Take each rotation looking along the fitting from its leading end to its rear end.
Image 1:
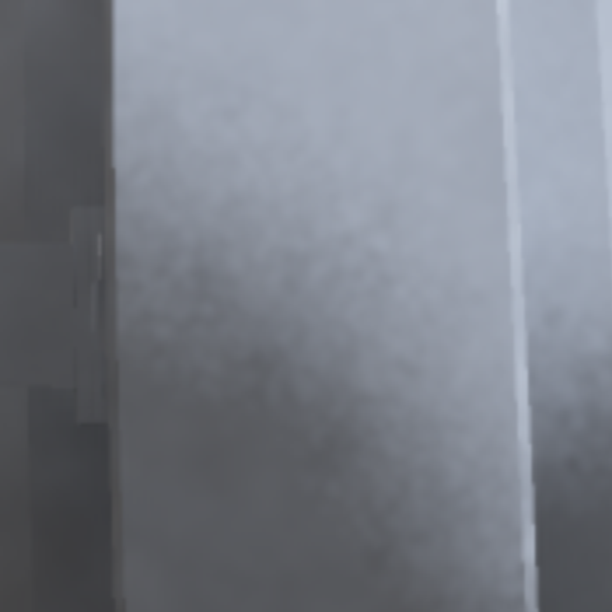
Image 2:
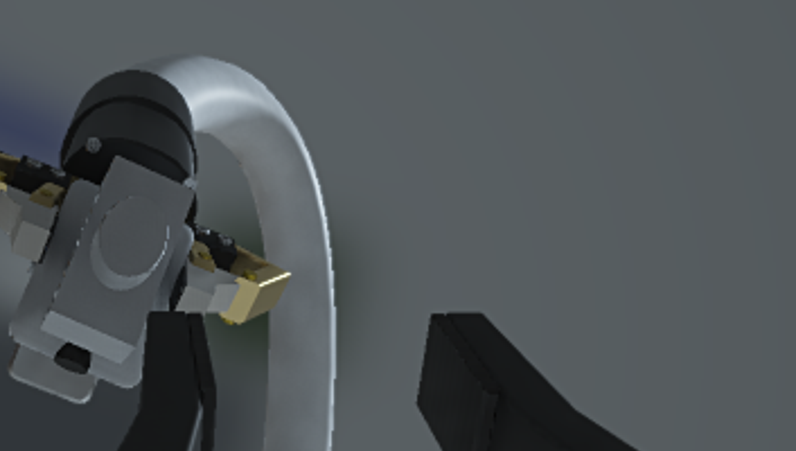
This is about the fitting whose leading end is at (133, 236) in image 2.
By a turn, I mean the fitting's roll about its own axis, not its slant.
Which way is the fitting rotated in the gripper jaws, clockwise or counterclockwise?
Clockwise
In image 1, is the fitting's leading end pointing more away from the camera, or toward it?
Away
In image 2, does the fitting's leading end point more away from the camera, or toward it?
Toward
